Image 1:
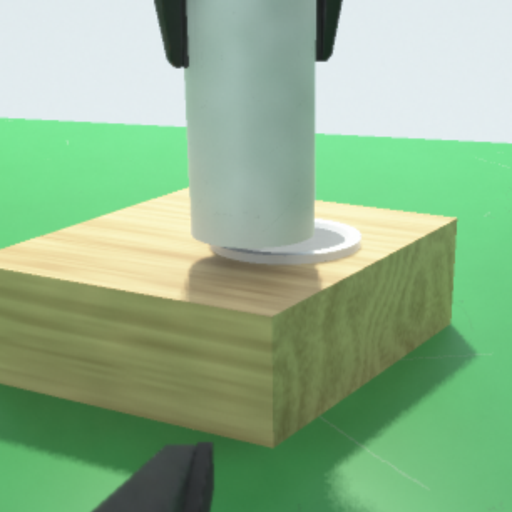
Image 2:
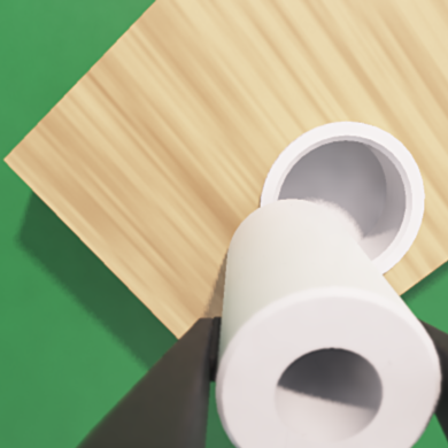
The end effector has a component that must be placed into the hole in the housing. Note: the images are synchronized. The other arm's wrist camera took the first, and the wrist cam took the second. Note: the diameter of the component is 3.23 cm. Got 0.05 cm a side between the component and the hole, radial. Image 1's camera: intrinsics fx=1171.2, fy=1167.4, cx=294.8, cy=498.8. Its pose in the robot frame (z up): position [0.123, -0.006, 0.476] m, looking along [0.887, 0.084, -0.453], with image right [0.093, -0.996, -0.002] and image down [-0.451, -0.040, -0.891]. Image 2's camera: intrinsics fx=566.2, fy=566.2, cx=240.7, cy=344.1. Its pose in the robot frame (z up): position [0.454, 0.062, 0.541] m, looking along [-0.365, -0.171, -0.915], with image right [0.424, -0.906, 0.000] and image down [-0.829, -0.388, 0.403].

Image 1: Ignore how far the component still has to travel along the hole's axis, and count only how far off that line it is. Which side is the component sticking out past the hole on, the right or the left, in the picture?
left
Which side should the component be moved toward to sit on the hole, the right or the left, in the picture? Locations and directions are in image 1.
right
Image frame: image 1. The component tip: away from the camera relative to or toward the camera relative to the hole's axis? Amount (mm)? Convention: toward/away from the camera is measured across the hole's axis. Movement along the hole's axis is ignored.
Toward, 16.2 mm
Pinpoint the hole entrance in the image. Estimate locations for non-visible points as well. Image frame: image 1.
(285, 235)
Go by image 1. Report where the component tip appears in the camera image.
(252, 232)
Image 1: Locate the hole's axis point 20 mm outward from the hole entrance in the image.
(284, 161)
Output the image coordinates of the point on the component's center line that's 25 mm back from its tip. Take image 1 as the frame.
(251, 133)
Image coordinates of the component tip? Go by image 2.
(289, 263)
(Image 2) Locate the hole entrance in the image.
(342, 209)
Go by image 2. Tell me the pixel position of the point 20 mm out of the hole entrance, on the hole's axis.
(356, 226)
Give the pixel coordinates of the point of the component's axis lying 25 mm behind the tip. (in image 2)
(298, 294)
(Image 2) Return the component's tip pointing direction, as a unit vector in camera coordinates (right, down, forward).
[0.00, -0.40, 0.92]
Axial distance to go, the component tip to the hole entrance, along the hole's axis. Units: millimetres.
5.0 mm
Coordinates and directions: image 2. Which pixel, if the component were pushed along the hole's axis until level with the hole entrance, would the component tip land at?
(288, 258)
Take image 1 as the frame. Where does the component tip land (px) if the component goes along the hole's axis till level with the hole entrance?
(253, 251)
